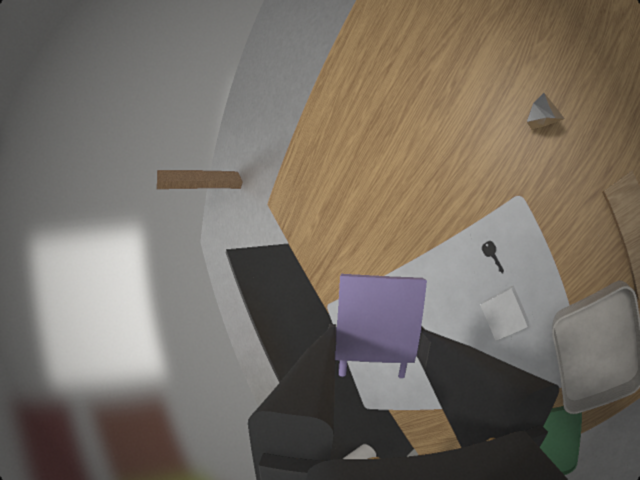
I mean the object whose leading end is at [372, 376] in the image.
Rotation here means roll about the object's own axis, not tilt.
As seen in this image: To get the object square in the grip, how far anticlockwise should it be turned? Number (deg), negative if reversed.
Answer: +4.2
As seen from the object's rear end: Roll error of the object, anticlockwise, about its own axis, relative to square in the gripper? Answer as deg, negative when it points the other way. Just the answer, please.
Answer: -4.2
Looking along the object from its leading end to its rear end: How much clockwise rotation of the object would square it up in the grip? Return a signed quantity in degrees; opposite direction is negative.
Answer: +4.2
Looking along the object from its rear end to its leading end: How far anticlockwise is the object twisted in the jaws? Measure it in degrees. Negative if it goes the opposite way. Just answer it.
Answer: -4.2
